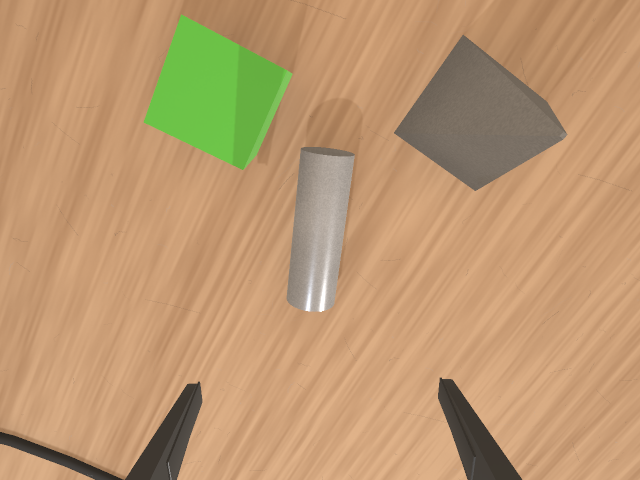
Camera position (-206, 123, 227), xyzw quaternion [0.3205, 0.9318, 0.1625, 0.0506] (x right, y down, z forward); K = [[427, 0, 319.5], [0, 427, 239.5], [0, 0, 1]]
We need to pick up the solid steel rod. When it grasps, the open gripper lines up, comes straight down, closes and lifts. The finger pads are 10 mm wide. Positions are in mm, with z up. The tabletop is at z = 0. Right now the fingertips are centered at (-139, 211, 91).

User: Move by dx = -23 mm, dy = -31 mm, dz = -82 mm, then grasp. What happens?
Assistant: It's held firmly, and lifts cleanly.

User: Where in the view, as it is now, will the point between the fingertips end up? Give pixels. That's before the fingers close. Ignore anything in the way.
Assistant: (316, 228)

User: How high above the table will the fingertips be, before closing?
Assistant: 8 mm

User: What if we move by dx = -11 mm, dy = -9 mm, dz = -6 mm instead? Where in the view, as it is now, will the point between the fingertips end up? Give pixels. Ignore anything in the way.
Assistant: (327, 351)

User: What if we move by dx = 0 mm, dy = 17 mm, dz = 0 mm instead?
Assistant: (345, 416)
